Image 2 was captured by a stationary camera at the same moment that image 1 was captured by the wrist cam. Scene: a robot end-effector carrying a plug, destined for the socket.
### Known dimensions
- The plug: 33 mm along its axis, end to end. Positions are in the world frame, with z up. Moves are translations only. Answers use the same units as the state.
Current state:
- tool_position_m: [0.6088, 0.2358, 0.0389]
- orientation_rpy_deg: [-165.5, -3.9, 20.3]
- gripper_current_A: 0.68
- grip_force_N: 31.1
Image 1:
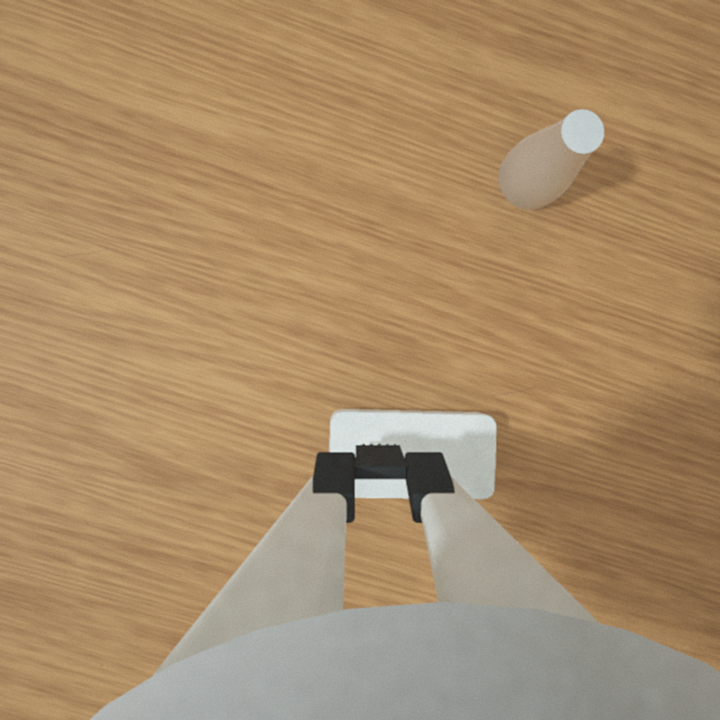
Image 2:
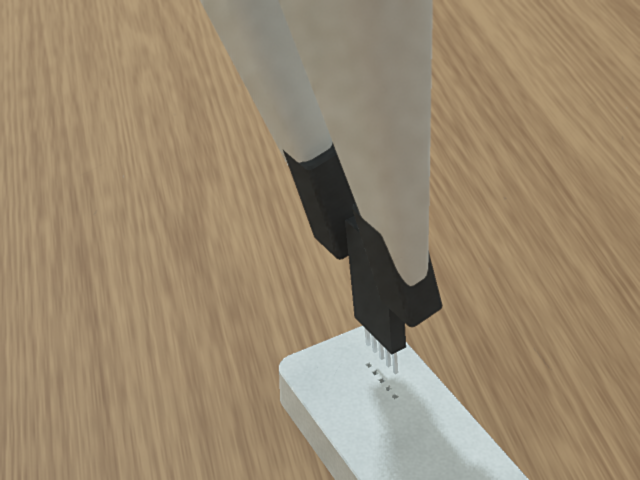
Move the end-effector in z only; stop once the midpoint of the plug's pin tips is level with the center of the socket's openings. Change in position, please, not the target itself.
[0.0000, 0.0000, -0.0050]
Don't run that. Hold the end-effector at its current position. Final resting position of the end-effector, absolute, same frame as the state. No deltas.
[0.6088, 0.2358, 0.0389]
